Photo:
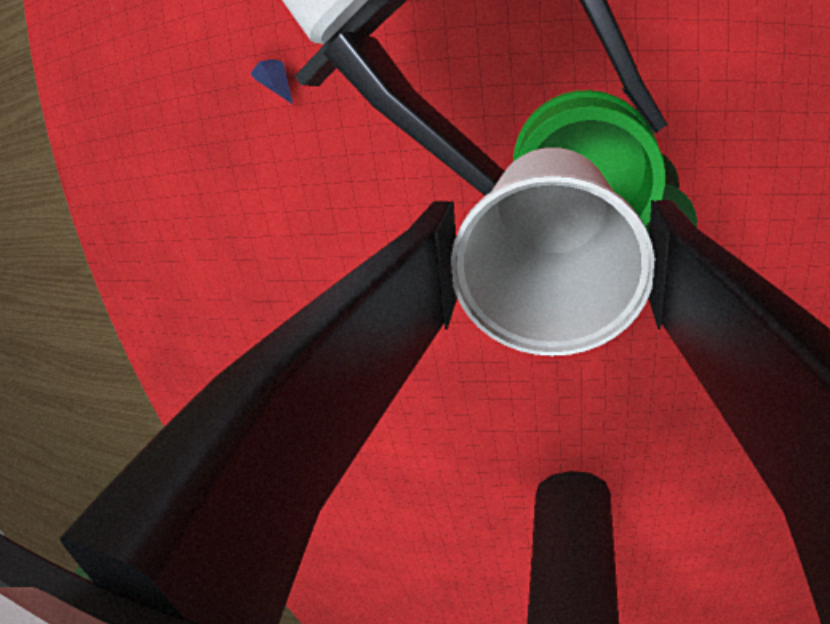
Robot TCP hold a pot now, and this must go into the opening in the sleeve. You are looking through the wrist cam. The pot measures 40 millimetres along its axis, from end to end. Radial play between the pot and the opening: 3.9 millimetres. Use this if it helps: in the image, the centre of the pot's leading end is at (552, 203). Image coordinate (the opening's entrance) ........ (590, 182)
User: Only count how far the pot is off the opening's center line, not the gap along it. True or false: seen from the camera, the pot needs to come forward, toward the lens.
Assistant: False

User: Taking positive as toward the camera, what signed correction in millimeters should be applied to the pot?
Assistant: -2.1 mm

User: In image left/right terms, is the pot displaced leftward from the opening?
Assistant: Yes
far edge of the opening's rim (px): (595, 239)
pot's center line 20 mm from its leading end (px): (552, 234)
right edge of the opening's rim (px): (653, 176)
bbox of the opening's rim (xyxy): [527, 120, 653, 239]
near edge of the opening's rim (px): (584, 120)
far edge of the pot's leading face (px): (558, 254)
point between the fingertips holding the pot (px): (552, 245)
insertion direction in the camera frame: [0.03, -0.42, 0.91]
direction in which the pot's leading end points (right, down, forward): [0.03, -0.44, 0.90]
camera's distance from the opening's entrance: 17.1 cm
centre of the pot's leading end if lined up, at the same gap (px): (595, 206)
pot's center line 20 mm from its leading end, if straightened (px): (552, 232)
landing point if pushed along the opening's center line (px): (552, 179)
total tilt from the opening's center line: 1.1°
